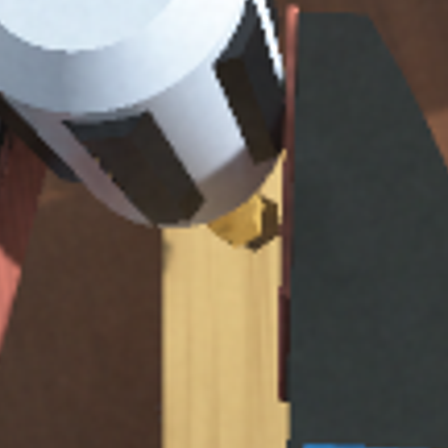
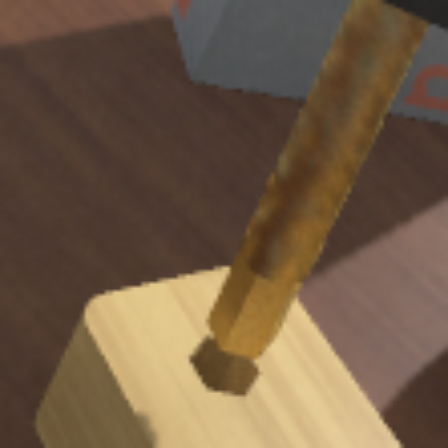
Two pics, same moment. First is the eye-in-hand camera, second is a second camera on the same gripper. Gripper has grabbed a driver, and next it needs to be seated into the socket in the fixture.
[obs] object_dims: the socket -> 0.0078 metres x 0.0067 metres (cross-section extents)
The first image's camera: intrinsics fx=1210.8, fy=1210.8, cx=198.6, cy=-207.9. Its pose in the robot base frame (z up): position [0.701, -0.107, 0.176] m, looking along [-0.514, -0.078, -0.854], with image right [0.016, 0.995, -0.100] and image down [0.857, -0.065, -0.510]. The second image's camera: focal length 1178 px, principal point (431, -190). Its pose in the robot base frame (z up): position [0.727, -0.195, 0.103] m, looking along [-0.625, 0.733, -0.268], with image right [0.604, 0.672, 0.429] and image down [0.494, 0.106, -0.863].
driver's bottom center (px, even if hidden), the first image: (237, 218)
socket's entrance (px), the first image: (252, 220)
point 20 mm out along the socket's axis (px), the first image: (242, 183)
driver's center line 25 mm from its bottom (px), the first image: (209, 168)
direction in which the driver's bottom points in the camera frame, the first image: [0.15, 0.51, 0.85]
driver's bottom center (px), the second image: (239, 333)
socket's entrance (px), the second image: (224, 365)
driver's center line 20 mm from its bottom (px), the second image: (314, 173)
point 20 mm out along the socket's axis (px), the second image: (304, 211)
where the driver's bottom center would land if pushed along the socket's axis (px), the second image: (217, 377)
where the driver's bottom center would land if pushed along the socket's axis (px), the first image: (240, 228)
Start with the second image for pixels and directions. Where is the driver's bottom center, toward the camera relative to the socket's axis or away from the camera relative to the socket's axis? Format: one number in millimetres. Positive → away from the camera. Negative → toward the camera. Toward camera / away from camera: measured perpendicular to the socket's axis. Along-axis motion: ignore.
-1.8
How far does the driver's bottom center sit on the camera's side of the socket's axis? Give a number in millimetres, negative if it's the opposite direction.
1.8
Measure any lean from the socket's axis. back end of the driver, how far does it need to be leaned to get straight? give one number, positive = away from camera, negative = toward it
+2°
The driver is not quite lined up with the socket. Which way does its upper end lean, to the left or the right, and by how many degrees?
To the left, 2°
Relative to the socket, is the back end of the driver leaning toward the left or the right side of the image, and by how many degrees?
Toward the left side, 2 degrees
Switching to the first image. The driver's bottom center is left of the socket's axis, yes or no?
yes
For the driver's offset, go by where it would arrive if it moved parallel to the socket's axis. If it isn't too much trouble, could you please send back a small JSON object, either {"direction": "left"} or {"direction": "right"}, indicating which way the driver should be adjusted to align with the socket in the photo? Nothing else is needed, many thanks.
{"direction": "right"}
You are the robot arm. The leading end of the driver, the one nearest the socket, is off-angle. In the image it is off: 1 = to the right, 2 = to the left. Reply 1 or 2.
1
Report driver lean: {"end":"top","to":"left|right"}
{"end":"top","to":"left"}
